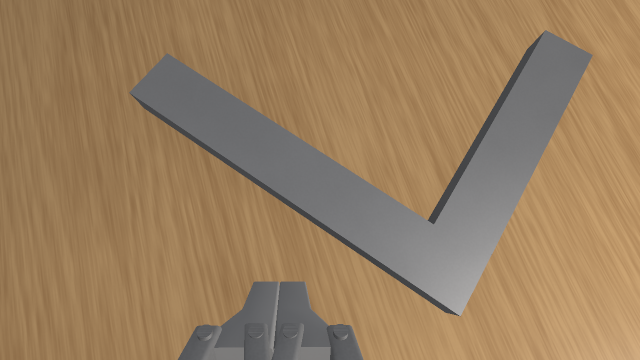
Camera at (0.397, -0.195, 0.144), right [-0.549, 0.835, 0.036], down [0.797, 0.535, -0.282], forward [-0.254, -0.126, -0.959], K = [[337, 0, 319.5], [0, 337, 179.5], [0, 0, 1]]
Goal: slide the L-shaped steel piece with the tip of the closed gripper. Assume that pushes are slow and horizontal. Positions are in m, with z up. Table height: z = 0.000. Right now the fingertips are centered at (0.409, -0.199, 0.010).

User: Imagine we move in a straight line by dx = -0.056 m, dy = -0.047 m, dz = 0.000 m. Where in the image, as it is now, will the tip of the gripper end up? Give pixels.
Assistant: (266, 124)

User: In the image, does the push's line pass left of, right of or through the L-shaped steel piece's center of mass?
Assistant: Left of it

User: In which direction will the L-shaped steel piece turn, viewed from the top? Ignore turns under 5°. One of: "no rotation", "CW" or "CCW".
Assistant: CW

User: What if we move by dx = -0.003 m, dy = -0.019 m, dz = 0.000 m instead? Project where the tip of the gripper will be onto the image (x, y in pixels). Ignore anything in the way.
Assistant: (244, 265)
